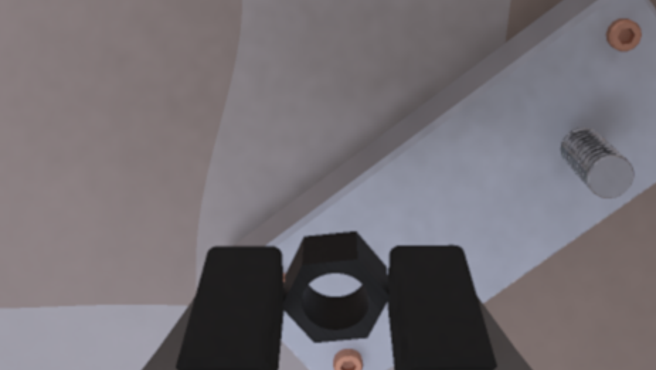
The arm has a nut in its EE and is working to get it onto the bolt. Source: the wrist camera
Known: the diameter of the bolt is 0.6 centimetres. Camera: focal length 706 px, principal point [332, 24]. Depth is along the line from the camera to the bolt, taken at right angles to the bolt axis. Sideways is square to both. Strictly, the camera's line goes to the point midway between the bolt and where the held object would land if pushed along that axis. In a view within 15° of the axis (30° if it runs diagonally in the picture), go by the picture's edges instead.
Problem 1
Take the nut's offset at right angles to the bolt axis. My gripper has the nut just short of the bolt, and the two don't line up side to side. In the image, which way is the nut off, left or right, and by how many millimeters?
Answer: Left, 32.9 mm
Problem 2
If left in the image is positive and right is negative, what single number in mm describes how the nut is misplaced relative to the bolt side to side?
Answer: +32.9 mm
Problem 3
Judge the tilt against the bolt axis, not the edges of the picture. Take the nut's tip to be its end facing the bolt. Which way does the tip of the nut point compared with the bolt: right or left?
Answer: Right
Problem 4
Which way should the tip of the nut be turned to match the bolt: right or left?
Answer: Left
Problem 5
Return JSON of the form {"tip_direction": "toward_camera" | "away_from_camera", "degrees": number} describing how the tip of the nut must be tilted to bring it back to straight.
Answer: {"tip_direction": "away_from_camera", "degrees": 3}
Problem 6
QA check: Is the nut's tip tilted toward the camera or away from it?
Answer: The tip is tilted 3° toward the camera.
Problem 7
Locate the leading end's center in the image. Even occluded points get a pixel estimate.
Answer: [335, 269]
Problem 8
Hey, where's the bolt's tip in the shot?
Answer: [611, 177]
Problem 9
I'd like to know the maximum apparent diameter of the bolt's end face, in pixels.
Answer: 48 px
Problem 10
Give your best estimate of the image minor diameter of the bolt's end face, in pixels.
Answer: 42 px
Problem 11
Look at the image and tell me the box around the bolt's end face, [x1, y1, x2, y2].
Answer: [588, 155, 634, 199]
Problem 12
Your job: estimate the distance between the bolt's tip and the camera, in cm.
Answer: 9.5 cm
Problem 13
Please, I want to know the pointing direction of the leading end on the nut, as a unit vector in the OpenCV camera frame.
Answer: [0.00, -0.31, 0.95]
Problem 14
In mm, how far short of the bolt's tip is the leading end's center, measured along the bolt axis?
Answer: 10.2 mm
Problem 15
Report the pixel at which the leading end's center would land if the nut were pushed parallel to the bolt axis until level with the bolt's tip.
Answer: [331, 222]
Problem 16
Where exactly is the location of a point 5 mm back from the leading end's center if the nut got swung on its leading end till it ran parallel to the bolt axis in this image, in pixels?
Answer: [337, 297]
